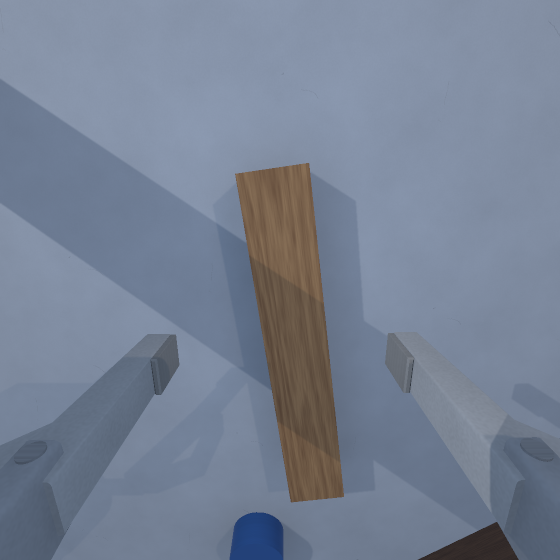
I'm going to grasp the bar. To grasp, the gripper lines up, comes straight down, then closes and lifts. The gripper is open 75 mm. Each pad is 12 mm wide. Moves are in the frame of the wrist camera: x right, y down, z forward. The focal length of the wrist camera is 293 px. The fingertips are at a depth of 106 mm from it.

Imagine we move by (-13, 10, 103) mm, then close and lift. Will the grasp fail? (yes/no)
yes

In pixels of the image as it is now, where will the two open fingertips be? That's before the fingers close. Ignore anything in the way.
(210, 328) and (315, 328)

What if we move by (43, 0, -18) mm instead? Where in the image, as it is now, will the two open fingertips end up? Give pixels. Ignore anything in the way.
(300, 363) and (551, 362)

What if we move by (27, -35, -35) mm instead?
(240, 241) and (550, 238)

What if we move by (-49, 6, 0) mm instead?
(44, 365) and (251, 363)

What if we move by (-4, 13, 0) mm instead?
(167, 386) and (374, 385)
